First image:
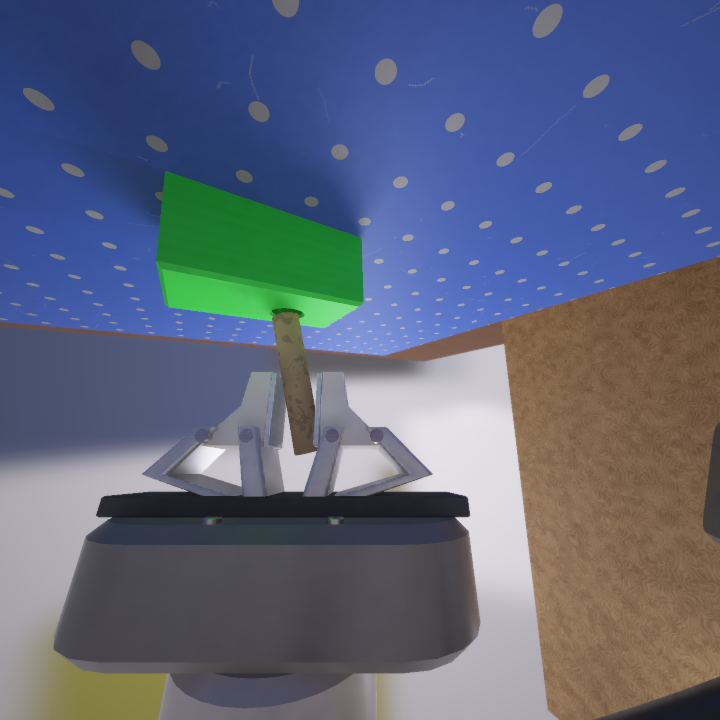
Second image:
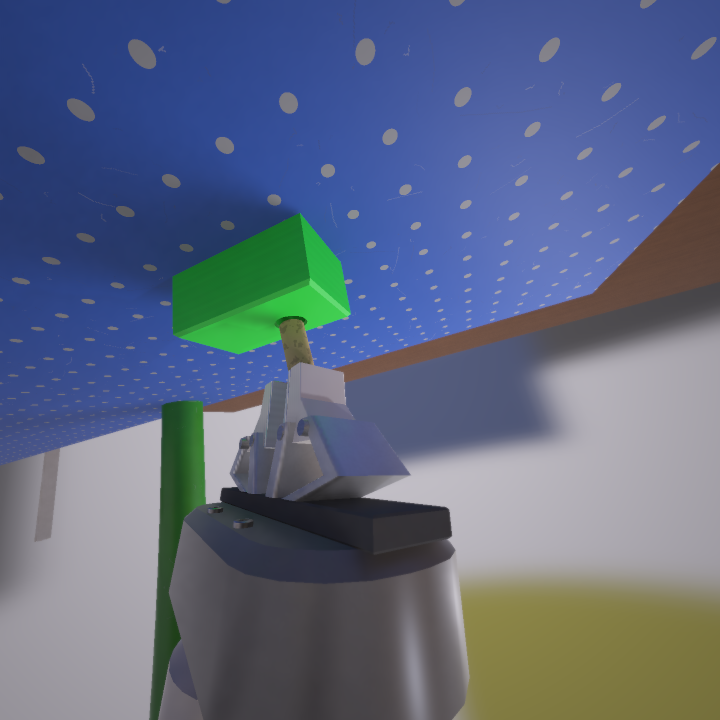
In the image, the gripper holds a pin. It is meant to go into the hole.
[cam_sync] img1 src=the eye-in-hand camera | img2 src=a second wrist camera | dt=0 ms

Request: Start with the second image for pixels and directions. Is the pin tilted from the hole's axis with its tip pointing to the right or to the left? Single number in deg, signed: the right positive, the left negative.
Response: -5

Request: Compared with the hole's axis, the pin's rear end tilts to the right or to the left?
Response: Right

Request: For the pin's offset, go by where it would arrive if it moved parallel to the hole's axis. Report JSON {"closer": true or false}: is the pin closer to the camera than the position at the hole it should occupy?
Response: {"closer": false}

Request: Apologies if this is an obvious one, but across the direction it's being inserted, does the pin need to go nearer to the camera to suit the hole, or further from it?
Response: nearer

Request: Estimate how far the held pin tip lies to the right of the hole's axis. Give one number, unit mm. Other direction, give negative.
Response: 0.0

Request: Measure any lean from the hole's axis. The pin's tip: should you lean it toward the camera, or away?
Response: toward

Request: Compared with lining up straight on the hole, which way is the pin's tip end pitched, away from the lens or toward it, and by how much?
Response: Away from the lens, 9°
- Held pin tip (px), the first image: (285, 317)
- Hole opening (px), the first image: (287, 314)
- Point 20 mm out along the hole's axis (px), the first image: (286, 359)
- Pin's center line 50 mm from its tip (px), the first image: (305, 432)
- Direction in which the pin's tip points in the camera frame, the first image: [-0.21, -0.96, 0.17]
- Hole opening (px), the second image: (291, 323)
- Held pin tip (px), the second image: (291, 326)
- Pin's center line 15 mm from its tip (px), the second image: (298, 354)
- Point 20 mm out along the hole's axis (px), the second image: (296, 364)
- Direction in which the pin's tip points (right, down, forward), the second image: [-0.29, -0.87, 0.40]
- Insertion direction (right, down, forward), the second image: [-0.18, -0.95, 0.27]
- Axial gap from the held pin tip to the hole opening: 1.2 mm
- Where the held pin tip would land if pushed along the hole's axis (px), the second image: (291, 324)
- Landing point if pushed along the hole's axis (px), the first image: (285, 314)
